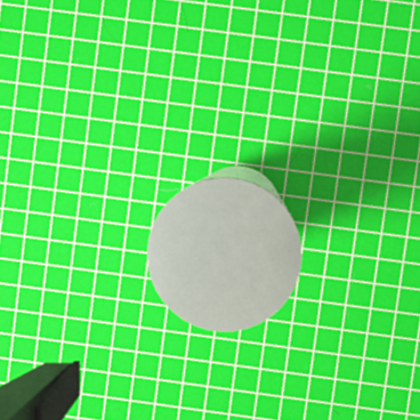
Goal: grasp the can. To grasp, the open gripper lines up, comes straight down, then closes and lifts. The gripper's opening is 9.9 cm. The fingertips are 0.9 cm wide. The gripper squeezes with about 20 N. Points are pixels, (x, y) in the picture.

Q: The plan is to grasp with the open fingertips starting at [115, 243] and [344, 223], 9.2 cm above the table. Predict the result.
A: It's held firmly, and lifts cleanly.
